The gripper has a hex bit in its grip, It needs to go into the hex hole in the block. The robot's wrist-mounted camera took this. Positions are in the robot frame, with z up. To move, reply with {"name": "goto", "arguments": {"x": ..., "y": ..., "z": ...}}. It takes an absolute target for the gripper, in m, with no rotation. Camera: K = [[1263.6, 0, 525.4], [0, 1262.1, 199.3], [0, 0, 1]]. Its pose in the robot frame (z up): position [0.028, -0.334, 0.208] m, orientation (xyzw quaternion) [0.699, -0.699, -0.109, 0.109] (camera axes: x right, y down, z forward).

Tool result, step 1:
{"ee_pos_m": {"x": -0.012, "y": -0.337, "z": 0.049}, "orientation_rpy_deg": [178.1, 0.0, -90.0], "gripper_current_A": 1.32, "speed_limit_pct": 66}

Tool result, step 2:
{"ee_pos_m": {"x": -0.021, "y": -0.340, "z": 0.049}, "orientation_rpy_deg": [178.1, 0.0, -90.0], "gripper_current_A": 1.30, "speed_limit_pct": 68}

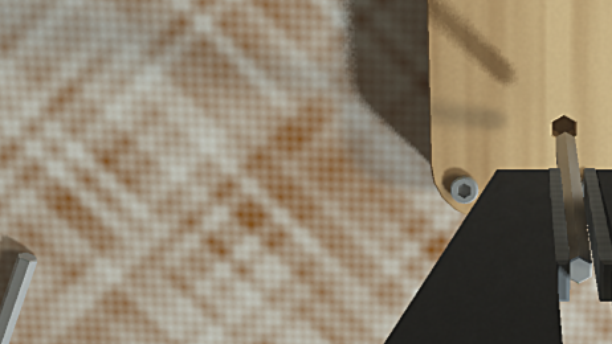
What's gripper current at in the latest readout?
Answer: 1.30 A
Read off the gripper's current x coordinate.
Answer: -0.021 m
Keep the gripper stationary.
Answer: {"name": "goto", "arguments": {"x": -0.021, "y": -0.340, "z": 0.049}}
